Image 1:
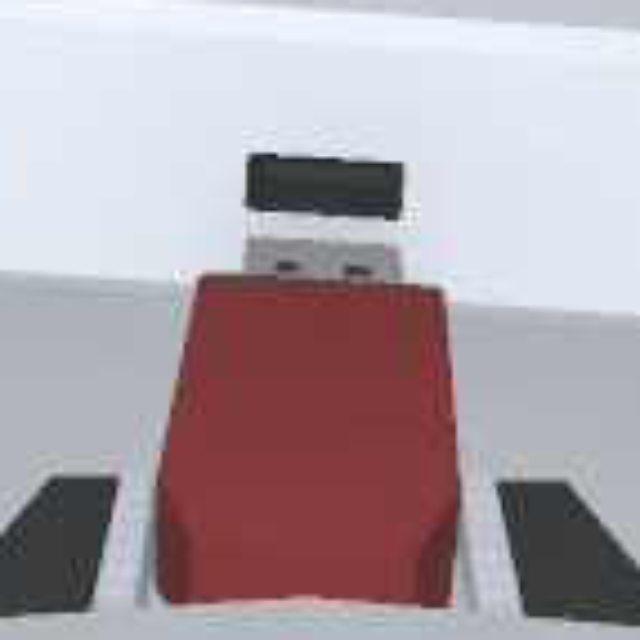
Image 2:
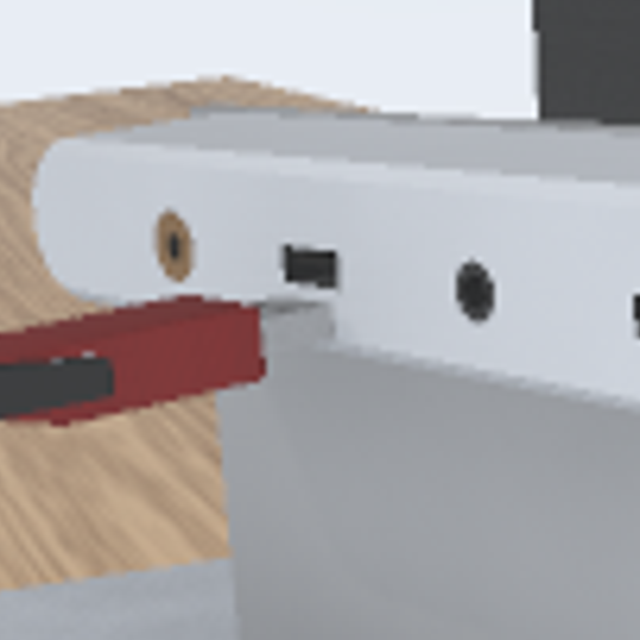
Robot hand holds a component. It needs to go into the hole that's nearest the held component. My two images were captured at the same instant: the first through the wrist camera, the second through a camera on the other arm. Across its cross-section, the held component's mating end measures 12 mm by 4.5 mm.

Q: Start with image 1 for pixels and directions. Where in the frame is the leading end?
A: (322, 265)

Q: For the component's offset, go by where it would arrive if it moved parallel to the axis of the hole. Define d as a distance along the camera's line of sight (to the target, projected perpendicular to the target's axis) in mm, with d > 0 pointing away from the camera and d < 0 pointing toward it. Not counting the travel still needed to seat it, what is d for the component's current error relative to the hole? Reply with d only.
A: 6.1

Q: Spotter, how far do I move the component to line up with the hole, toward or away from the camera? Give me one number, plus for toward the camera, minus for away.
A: +6.1 mm

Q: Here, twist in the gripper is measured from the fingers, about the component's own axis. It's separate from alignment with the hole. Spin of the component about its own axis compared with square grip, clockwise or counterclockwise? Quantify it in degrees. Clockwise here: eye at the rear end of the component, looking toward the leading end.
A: clockwise, 3 deg

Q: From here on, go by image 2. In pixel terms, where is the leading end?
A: (308, 317)

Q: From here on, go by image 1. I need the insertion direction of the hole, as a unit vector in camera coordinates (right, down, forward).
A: [0.04, -0.44, 0.90]

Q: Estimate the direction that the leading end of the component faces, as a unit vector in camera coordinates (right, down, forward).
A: [0.07, -0.45, 0.89]

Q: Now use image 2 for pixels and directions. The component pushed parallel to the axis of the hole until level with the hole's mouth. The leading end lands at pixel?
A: (315, 315)

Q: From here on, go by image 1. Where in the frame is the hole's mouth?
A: (324, 186)

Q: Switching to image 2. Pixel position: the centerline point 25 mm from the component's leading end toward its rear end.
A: (135, 355)

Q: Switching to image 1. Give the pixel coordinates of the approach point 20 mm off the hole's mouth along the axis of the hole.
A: (324, 295)

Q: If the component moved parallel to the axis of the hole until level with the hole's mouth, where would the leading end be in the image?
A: (322, 259)

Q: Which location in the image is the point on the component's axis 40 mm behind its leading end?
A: (304, 547)

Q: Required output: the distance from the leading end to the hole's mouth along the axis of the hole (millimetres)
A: 1.2 mm

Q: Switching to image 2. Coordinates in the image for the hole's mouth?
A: (310, 267)

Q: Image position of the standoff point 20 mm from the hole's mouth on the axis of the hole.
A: (175, 295)
